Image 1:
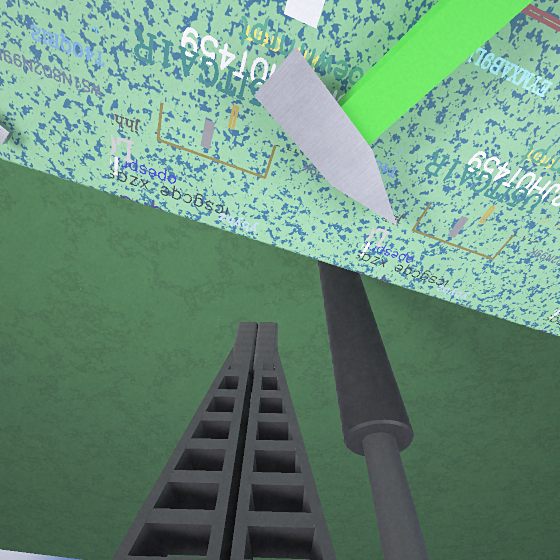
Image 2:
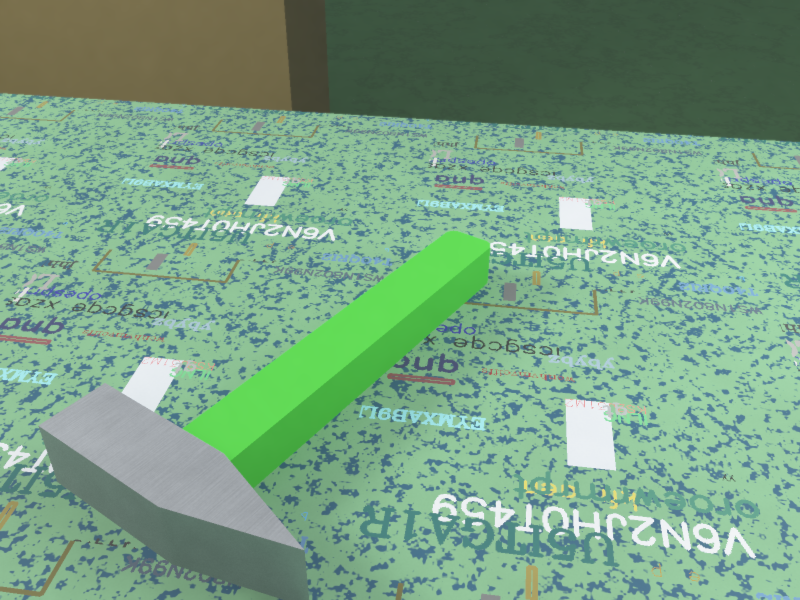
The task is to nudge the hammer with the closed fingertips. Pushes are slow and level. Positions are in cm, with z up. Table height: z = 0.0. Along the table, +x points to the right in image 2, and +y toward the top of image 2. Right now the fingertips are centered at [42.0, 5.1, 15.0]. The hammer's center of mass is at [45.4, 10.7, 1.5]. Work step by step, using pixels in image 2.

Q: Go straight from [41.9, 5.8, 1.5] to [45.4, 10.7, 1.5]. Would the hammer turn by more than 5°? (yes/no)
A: Center of mass: [186, 467]
Path: [52, 573] to [185, 468]
The line of the push goes through the center of mass.
That leaves almost no lever to turn it.
Answer: no
